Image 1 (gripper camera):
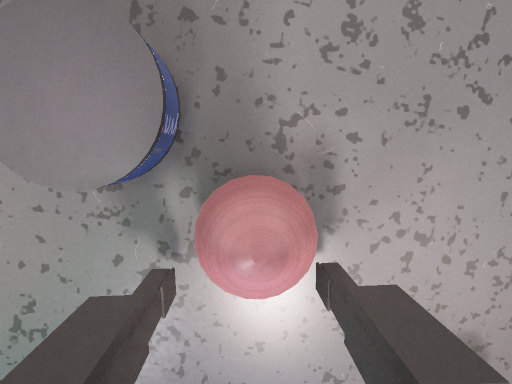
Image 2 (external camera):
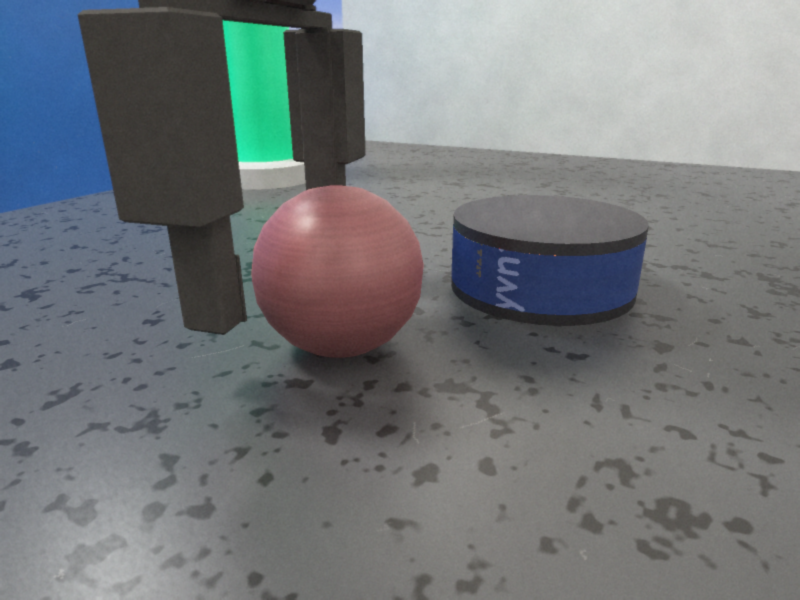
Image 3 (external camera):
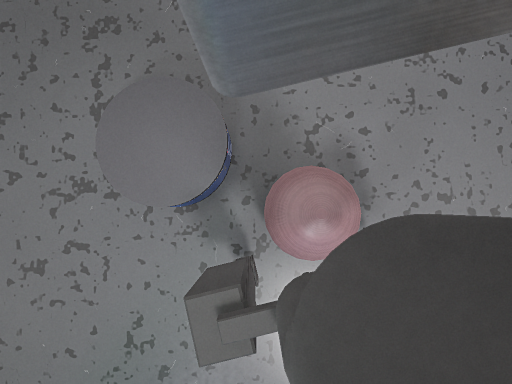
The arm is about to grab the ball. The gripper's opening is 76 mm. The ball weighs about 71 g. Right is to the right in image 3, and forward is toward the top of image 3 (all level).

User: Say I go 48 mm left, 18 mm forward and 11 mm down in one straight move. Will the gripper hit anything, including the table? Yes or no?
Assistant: Yes
